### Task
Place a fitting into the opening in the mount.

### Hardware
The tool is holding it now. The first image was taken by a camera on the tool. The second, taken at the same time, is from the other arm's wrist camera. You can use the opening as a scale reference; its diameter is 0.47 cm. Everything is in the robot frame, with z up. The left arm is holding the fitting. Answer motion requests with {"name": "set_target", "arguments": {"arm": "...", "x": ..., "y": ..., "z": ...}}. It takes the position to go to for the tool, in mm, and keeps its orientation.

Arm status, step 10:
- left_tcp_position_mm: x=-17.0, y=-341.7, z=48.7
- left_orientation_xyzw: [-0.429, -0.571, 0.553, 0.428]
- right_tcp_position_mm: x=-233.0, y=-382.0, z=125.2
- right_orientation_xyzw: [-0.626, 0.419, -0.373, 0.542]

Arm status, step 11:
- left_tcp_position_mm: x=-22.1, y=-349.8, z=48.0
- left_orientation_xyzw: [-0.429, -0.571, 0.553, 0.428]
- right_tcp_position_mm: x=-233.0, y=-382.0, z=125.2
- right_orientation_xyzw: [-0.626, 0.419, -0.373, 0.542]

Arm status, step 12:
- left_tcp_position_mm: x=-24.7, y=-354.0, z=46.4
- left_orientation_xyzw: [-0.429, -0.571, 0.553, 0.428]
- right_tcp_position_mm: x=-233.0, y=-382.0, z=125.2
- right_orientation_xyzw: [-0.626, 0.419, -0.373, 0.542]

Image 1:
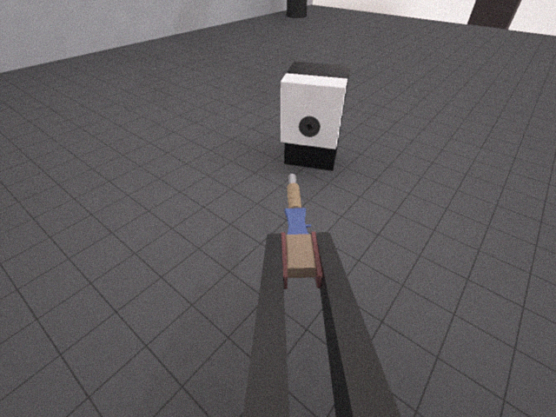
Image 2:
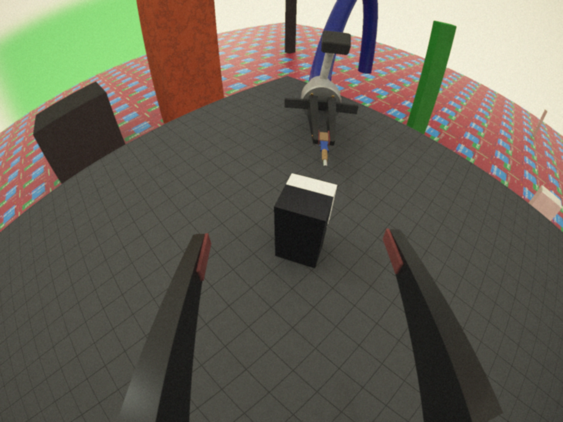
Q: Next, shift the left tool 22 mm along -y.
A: {"name": "set_target", "arguments": {"arm": "left", "x": -24.7, "y": -376.0, "z": 46.4}}
